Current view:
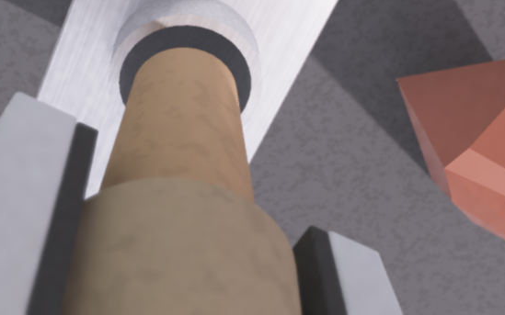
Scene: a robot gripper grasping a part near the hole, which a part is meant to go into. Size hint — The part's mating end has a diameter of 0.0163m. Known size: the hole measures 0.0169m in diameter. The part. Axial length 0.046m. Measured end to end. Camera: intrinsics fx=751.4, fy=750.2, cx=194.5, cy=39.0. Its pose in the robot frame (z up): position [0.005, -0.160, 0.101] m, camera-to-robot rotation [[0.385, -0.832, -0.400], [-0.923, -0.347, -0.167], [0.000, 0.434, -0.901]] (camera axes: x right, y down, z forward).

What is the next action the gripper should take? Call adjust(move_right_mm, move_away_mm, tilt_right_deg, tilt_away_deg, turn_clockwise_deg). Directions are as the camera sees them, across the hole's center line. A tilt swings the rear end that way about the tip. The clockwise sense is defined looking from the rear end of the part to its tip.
adjust(0.1, -0.8, 2, -4, 0)

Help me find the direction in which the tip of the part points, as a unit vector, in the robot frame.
[0.07, 0.00, -1.00]

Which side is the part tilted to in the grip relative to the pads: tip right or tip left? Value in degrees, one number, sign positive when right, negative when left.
0

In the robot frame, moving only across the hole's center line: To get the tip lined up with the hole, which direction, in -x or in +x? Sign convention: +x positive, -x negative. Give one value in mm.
0.7

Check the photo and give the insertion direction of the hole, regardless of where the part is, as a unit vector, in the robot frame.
[0.00, 0.00, -1.00]

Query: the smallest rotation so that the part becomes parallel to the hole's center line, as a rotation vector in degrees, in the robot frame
[0, 4, 0]

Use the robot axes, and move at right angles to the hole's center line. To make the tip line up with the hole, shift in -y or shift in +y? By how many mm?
0.2 mm +y
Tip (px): (184, 92)
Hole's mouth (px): (185, 85)
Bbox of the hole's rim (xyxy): [118, 25, 251, 140]
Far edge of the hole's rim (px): (183, 140)
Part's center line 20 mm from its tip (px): (176, 198)
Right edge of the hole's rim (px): (251, 86)
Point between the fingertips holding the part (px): (181, 217)
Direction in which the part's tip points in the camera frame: [0.03, -0.49, 0.87]
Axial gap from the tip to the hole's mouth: 0.6 mm
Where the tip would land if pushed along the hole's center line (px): (184, 90)
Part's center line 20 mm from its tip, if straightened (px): (182, 189)
